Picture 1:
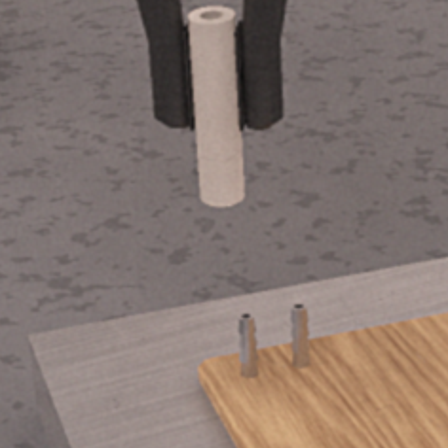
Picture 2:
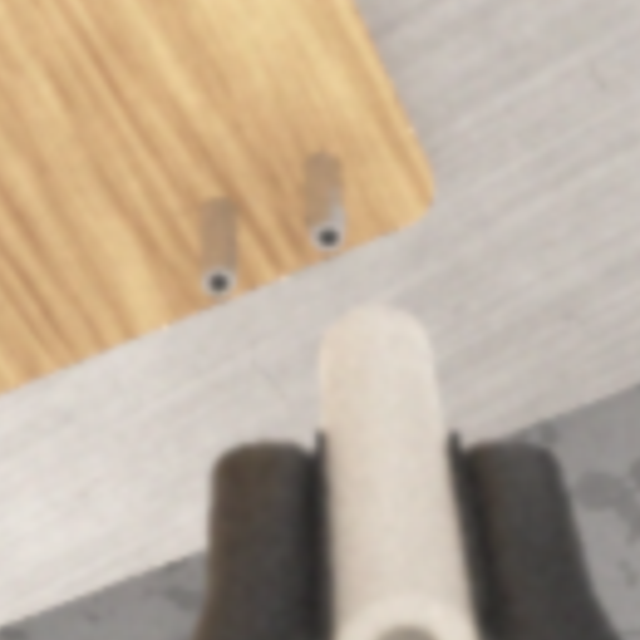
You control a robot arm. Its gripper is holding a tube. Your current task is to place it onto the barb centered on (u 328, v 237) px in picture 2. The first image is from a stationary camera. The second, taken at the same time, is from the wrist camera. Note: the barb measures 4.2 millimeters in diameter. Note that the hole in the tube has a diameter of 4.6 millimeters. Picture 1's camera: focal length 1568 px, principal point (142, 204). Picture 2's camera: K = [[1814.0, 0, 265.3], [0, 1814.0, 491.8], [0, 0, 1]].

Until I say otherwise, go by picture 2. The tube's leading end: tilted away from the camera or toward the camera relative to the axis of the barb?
Away

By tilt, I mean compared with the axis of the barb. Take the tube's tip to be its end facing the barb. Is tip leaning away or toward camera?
away

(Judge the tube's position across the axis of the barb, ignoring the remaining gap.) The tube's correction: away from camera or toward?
Away from the camera.

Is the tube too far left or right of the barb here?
right
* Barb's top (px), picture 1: (246, 316)
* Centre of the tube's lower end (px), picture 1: (222, 196)
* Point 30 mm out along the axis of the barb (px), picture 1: (238, 188)
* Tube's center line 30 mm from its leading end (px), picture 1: (214, 60)
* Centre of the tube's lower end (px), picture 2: (374, 353)
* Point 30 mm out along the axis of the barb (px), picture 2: (344, 414)
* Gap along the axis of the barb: 3.09 cm
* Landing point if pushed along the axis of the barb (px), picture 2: (353, 175)
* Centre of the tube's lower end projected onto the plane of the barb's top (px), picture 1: (231, 330)

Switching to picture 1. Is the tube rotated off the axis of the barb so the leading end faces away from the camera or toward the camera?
Away

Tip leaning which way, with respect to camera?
Away from the camera.
